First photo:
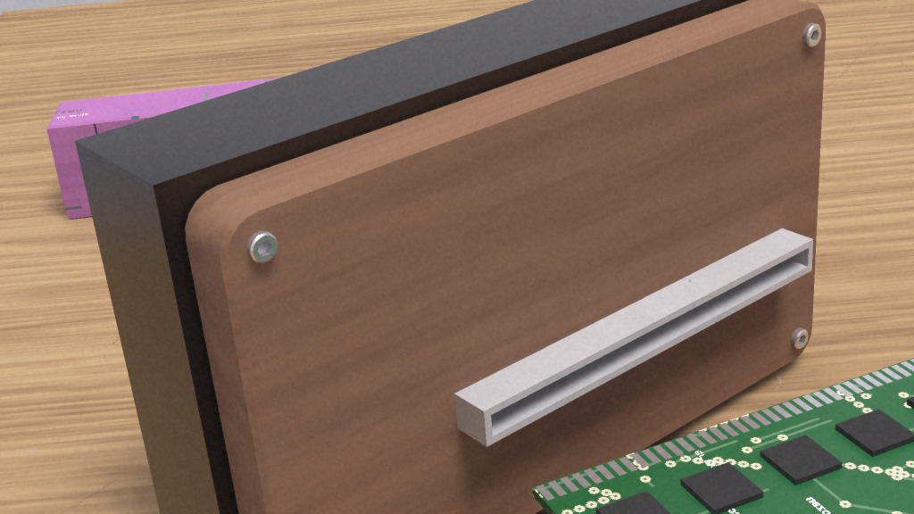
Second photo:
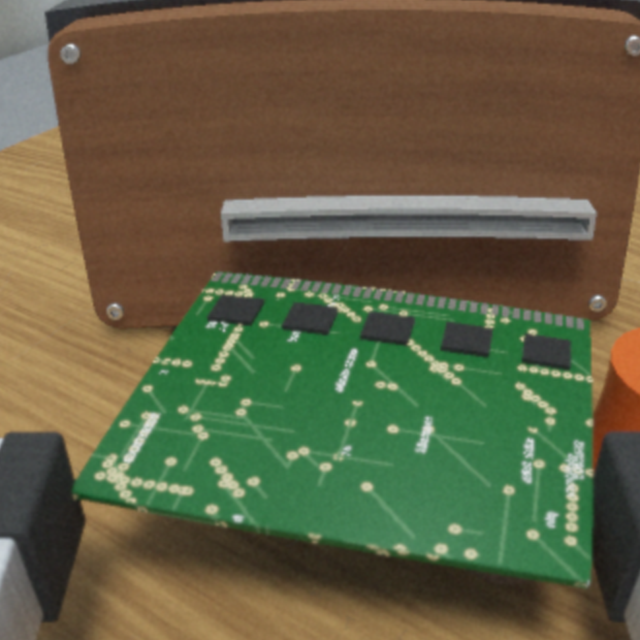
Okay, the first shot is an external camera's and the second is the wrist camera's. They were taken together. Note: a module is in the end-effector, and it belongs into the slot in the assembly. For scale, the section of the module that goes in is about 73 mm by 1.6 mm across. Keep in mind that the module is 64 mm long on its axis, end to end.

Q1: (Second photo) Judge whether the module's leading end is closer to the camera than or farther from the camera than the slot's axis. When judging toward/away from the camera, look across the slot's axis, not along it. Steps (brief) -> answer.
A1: The second photo: leading end at [398, 294], slot at [411, 222]
The first photo: leading end at [738, 420], slot at [665, 333]
Let g be the gap along the axis, d the offset away from the second photo's camera, and s the offset to the right in the second photo
s ≈ -4.9 mm
In the second photo it looks 13.0 mm out along the axis: 0.42 g + 0.91 d + 0.03 s = 13.0
In the first photo it looks 15.8 mm out along the axis: 0.81 g + 0.44 d + 0.4 s = 15.8
Solving: g = 18.8 mm, d = 5.8 mm
=> farther

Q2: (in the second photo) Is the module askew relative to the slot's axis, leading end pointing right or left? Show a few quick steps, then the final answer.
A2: Leading end at [398, 294]
50 mm back along its center line: [338, 468]
If it were straight, that would be at [420, 468]
The difference has a component of 81.1 px left
At about 6.99 px/mm, that's 81.1 / 6.99 = 11.6 mm
Its tail end leans asin(11.6 / 50) = 13° that way, so its leading end points right
=> right

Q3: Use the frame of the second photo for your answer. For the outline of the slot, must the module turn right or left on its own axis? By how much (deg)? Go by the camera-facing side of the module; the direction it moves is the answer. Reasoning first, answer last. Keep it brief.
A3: Across its leading end, its midline runs from [223, 275] to [581, 321]
Matched to the slot, that would run from [224, 278] to [582, 317]
So it's rolled about 1° right
=> 1° left

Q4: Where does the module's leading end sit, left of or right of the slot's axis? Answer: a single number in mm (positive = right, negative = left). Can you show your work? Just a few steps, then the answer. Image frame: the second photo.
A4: Leading end at [398, 294], slot at [411, 222]
Gap along the axis ≈ 18.9 mm
Pushed straight in, it lands at [392, 250]
Its miss has a component of 23.5 px left
Scale that way ≈ 4.83 px/mm
Offset = 23.5 / 4.83 = 4.9 mm
=> -4.9
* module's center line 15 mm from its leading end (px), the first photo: [801, 471]
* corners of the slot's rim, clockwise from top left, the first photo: [490, 415], [808, 247], [807, 266], [492, 436]
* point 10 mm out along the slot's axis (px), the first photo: [711, 354]
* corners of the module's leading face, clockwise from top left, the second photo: [223, 271], [582, 317], [581, 325], [224, 278]
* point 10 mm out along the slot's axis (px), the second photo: [415, 243]
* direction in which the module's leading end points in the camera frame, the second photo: [0.23, -0.68, 0.69]
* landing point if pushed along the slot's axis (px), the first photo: [649, 376]
